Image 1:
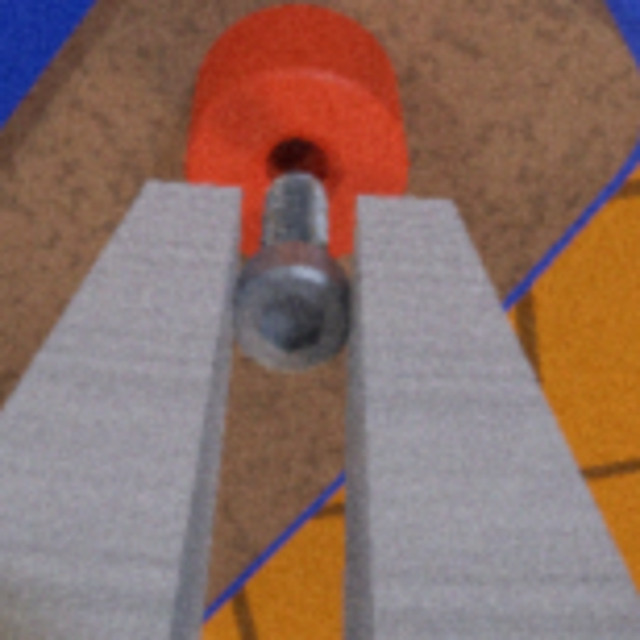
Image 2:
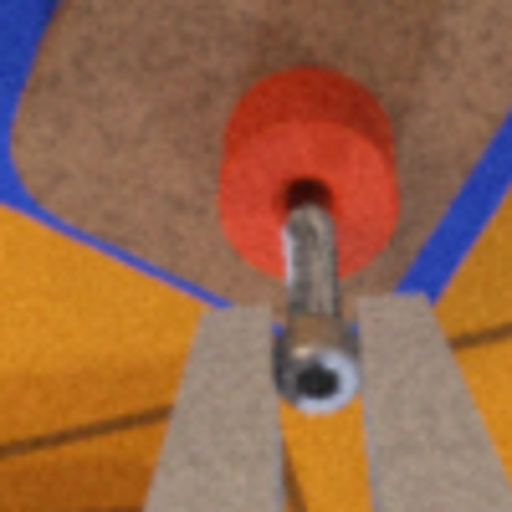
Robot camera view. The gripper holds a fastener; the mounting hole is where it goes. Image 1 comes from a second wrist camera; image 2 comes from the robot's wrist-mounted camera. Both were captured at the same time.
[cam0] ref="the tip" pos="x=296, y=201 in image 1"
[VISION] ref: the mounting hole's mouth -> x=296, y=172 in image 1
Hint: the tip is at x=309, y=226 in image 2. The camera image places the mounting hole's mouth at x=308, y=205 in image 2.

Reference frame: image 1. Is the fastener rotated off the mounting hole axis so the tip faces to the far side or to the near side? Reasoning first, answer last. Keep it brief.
If it were straight, the fastener would be seen about 29° from end-on
It's seen about 19° from end-on
Its back end leans 29 - 19 = 10° to the near side, so its tip points to the far side
Answer: far side
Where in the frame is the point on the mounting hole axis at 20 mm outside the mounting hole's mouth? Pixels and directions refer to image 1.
x=297, y=343
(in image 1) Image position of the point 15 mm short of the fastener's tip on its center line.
x=292, y=293
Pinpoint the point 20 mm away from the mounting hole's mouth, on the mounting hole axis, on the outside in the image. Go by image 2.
x=309, y=327
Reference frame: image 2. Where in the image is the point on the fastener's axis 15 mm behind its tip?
x=316, y=346
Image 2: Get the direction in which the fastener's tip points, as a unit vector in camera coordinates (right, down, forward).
[0.07, -0.61, 0.79]
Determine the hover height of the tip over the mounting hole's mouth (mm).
3.9 mm
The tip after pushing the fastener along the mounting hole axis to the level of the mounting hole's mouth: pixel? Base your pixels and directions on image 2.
x=309, y=204
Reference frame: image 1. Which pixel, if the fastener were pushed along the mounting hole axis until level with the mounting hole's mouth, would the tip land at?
x=295, y=172
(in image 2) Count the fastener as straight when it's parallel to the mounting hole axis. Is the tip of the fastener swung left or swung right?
It's swung left.
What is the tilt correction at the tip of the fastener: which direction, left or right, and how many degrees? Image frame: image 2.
Right, 2°
